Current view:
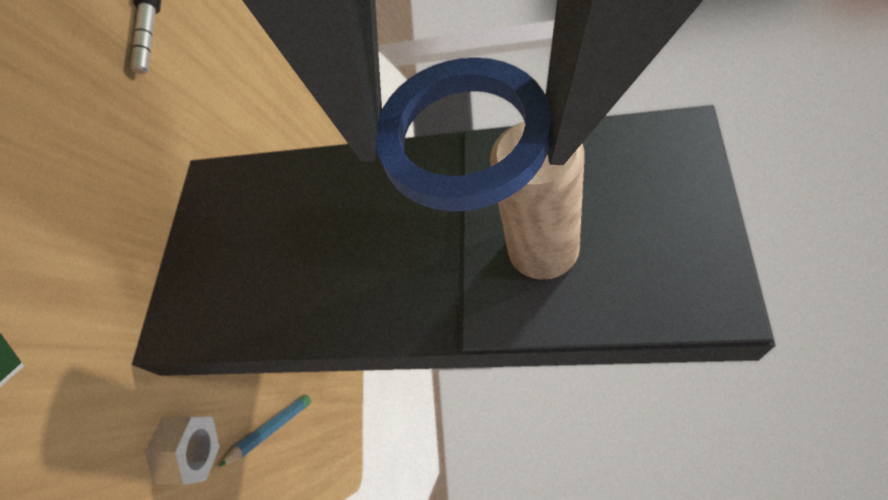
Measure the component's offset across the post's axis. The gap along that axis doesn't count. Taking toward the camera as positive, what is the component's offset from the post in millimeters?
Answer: 13 mm
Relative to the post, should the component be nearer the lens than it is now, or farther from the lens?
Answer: Farther
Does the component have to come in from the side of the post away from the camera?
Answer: No
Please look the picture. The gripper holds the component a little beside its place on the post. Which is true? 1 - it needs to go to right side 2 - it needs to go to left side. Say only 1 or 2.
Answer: 1
